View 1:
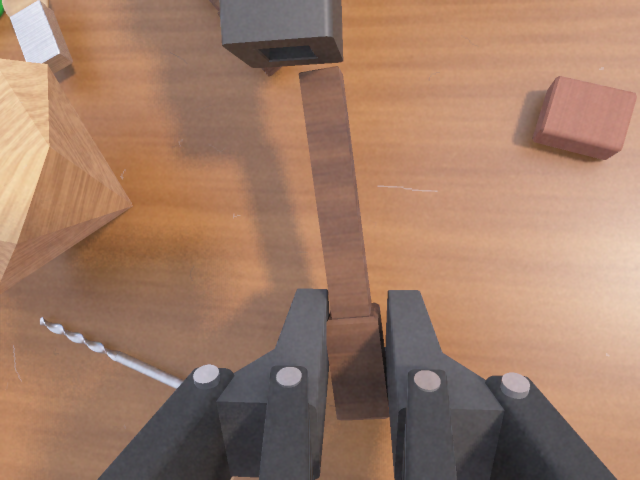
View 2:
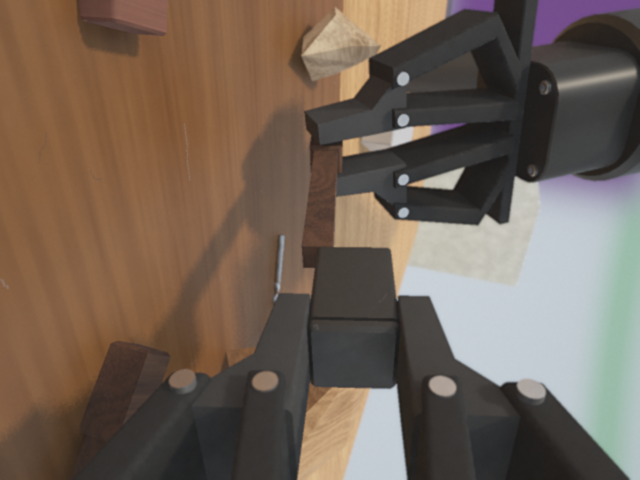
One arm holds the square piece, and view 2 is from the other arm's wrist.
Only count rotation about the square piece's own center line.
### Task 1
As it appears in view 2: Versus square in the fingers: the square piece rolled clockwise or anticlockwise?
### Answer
clockwise
